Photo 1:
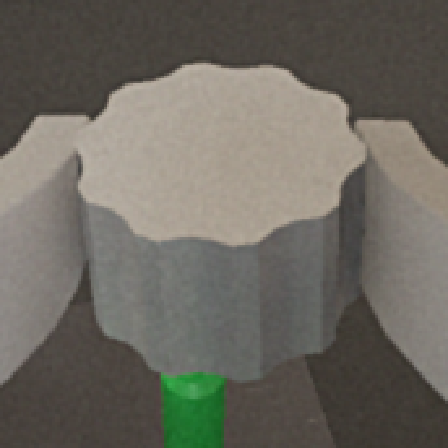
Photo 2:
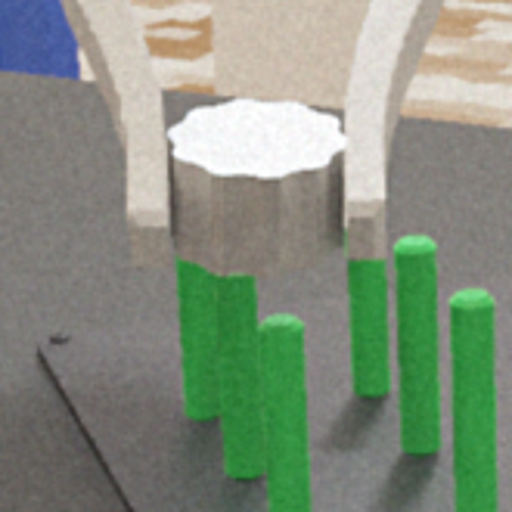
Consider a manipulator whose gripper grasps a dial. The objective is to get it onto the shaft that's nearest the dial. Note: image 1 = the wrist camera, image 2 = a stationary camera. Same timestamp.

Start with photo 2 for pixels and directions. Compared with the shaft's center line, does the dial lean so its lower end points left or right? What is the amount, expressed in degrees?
Left, 3°

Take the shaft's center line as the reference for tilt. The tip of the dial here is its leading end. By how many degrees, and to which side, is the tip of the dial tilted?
3° to the left

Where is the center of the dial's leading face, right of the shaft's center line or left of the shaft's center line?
Left

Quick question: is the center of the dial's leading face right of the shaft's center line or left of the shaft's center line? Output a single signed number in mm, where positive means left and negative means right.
3.8

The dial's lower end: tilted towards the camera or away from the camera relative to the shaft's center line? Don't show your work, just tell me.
Away

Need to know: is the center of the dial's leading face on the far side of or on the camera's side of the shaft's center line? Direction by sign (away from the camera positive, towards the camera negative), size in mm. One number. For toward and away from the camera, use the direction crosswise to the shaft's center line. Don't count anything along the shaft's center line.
-1.7

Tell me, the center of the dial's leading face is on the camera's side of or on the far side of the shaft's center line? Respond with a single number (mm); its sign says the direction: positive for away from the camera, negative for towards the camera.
-1.7
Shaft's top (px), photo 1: x=193, y=363
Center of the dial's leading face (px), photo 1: x=225, y=277
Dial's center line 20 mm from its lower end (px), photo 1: x=218, y=150
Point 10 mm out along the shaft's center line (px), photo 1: x=193, y=320
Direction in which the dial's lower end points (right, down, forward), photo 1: [0.04, 0.81, 0.58]
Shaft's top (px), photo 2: x=280, y=319
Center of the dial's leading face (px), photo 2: x=256, y=238
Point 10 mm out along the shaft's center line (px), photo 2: x=278, y=269
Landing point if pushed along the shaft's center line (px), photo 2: x=260, y=323
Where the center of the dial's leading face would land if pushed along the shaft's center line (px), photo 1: x=222, y=352
